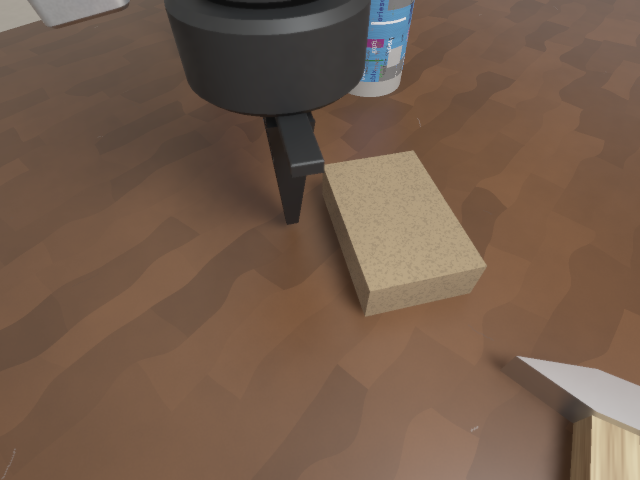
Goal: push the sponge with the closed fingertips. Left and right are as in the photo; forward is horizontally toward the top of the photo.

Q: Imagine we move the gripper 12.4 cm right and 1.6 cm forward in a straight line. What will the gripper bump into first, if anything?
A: The sponge
